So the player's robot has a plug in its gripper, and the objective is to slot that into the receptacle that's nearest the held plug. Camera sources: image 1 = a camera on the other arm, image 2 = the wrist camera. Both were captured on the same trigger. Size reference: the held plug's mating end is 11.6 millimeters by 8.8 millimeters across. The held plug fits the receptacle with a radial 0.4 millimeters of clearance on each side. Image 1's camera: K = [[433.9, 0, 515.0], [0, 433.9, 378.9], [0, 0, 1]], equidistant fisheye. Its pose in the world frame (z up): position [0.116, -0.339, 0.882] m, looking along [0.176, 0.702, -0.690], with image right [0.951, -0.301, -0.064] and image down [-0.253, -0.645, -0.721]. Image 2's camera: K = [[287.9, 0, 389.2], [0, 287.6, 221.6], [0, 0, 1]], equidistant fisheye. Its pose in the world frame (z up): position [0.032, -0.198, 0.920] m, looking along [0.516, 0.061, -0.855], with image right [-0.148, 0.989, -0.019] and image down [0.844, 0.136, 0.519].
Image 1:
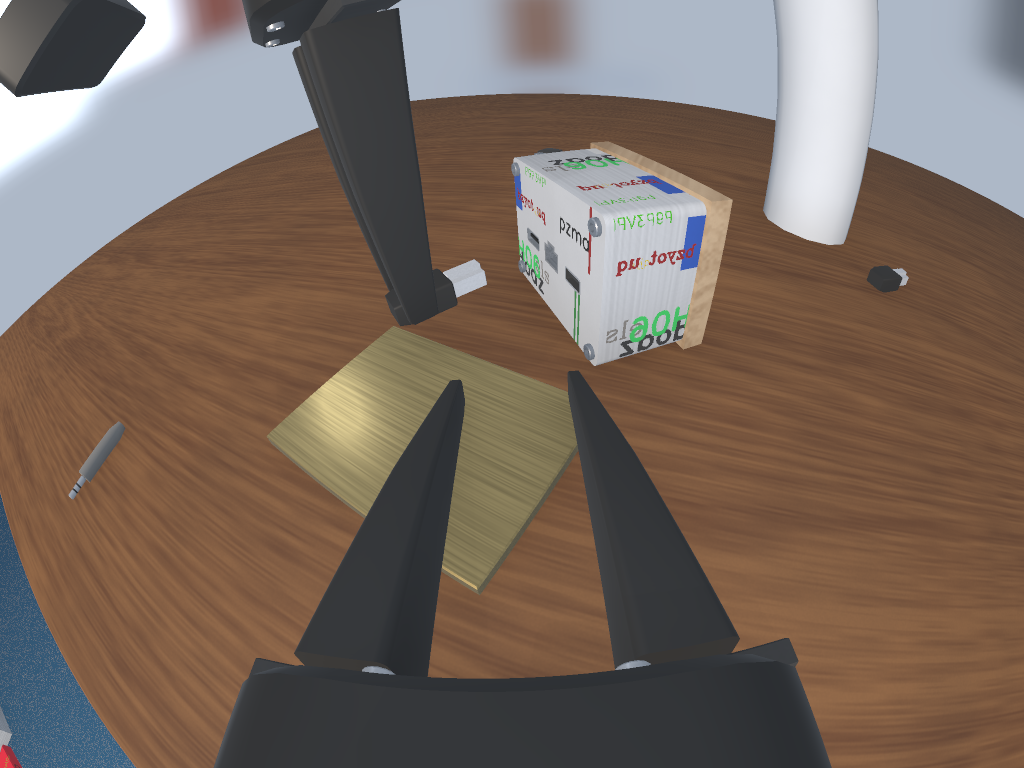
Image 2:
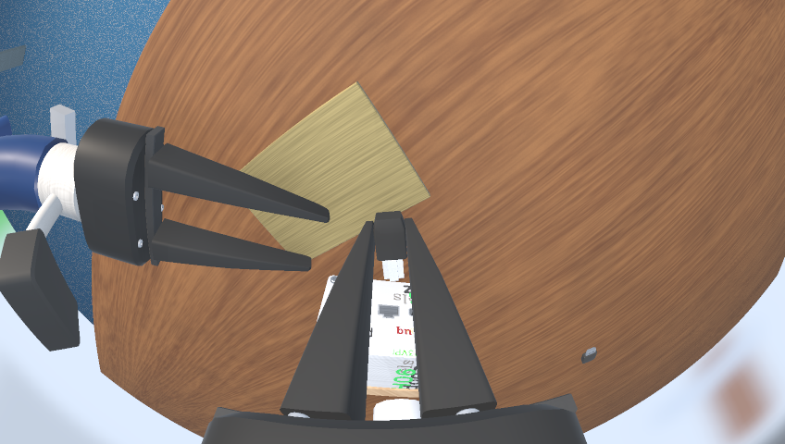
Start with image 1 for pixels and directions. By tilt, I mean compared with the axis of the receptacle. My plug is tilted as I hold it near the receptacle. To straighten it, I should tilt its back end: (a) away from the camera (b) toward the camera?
a
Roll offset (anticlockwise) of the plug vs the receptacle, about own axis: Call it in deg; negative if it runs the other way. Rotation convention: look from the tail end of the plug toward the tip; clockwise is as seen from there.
1.0
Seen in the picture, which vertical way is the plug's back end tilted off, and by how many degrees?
Down, 8.7°
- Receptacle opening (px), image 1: (551,257)
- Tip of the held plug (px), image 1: (479,272)
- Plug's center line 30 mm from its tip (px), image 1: (414,300)
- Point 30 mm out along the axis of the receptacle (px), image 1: (485,272)
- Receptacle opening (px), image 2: (388,310)
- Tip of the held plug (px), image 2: (394,275)
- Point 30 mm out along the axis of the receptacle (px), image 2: (394,277)
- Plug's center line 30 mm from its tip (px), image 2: (389,231)
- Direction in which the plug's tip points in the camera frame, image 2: [0.09, 0.88, 0.46]
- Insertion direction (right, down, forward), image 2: [-0.11, 0.85, 0.52]
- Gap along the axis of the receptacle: 32.7 mm
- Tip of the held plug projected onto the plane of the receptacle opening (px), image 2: (388,311)
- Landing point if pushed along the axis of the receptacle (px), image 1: (551,256)
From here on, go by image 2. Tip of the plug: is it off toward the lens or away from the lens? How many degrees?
Toward the lens, 2.4°
